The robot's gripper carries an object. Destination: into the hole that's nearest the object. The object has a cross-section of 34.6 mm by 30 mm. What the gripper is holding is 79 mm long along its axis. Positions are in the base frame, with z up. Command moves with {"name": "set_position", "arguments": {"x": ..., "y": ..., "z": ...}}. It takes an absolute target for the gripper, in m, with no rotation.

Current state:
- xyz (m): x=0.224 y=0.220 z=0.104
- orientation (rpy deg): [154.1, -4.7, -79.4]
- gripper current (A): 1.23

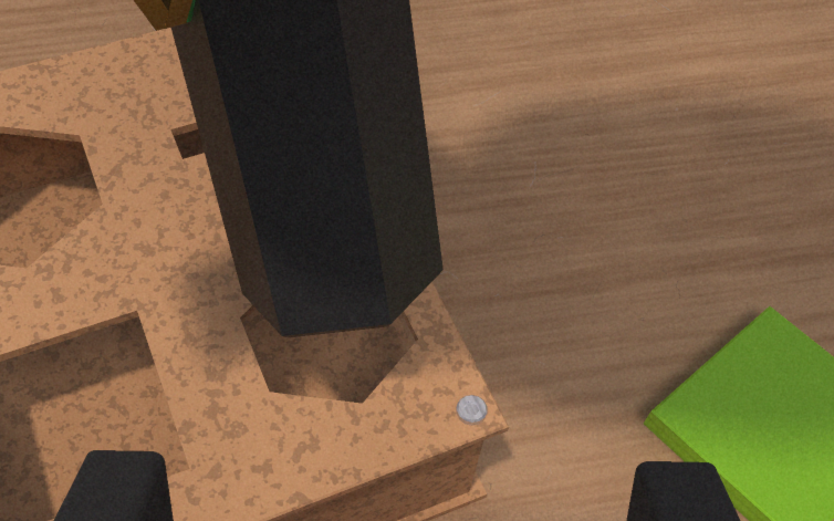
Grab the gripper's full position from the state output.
x=0.224 y=0.220 z=0.104
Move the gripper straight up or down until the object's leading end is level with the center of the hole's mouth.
{"name": "set_position", "arguments": {"x": 0.224, "y": 0.220, "z": 0.076}}
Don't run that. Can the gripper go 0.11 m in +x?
{"name": "set_position", "arguments": {"x": 0.334, "y": 0.220, "z": 0.104}}
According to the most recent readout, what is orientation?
[154.1, -4.7, -79.4]
